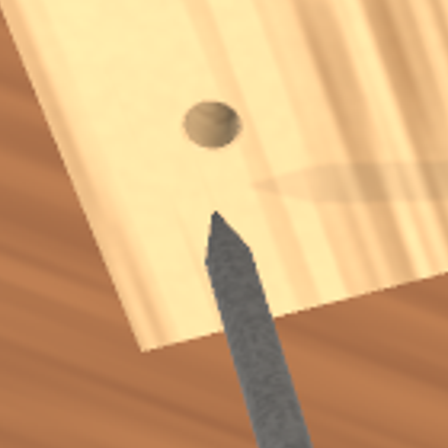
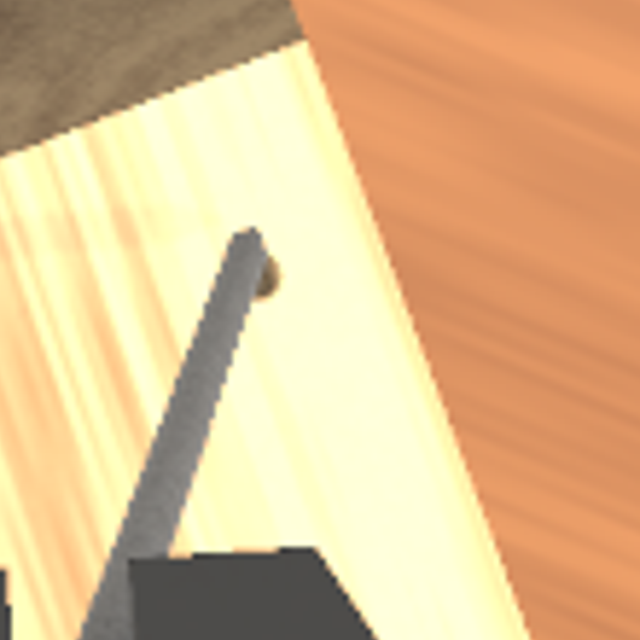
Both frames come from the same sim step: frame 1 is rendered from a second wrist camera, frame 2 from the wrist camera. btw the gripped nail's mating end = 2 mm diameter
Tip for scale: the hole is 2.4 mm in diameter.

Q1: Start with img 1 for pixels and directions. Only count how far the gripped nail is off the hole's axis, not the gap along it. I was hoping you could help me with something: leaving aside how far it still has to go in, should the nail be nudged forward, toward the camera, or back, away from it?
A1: forward

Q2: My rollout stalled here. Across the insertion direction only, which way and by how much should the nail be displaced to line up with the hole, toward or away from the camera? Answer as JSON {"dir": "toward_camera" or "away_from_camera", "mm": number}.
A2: {"dir": "toward_camera", "mm": 3}

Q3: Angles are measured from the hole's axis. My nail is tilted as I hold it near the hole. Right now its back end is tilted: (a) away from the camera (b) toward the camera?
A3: a

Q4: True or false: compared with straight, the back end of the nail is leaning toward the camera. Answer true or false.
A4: false

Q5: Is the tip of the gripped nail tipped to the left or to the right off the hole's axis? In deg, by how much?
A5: 14° left

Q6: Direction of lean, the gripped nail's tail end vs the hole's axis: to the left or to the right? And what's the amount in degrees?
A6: 14° right

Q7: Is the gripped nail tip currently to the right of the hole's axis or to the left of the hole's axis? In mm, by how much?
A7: 1 mm right
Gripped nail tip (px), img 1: [215, 214]
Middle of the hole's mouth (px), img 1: [211, 127]
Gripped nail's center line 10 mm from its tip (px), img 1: [261, 369]
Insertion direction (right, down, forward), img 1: [-0.01, -0.37, 0.93]
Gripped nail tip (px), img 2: [255, 229]
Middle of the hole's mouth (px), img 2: [259, 276]
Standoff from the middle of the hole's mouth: 2 mm
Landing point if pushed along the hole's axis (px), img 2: [251, 213]
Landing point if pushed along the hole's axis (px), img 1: [217, 189]

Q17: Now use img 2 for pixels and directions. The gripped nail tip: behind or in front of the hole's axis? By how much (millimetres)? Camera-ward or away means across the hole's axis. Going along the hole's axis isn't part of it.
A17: 3 mm in front

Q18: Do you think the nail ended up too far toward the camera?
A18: Yes
